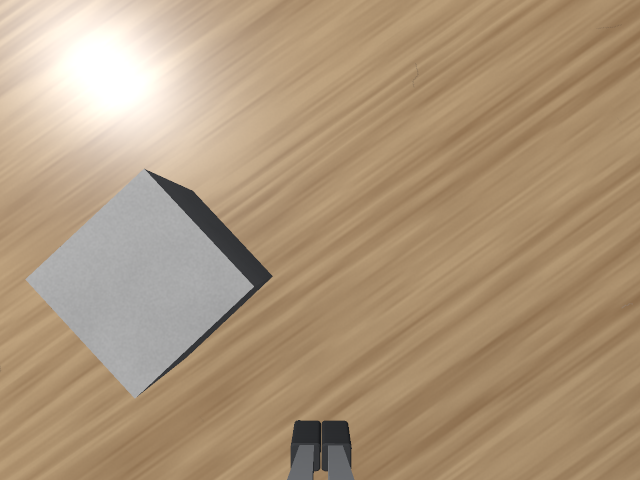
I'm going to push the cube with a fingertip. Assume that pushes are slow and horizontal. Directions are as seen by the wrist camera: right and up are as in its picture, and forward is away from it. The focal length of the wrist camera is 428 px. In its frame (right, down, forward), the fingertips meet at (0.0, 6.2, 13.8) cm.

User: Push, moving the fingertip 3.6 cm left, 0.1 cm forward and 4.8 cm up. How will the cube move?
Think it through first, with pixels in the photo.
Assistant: The push goes from (321, 432) to (211, 282).
In the photo, it goes mostly up.
The center of mass is at (168, 277). Projected to the push's height, it's at (176, 276).
The push's line passes right of the center of mass.
Pushing up, right of the center of mass, turns it counterclockwise.
Answer: It slides, and turns counterclockwise by about 10° (seen from above).
